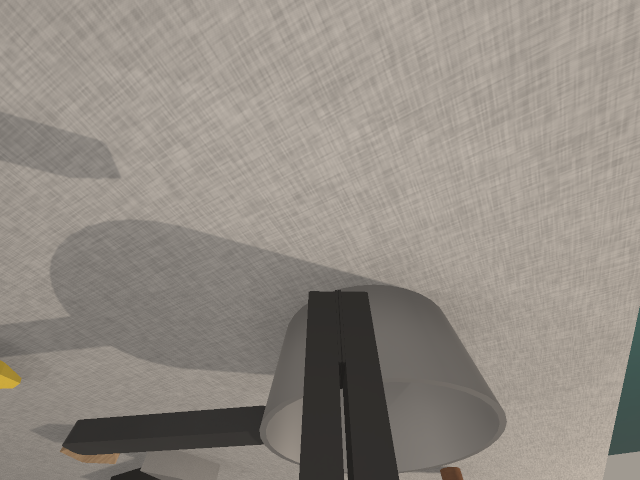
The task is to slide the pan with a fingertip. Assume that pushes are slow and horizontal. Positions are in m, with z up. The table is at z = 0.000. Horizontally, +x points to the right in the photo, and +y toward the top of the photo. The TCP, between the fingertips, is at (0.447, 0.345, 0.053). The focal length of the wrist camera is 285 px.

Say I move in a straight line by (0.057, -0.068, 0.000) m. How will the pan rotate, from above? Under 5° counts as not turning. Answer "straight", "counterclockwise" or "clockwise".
clockwise
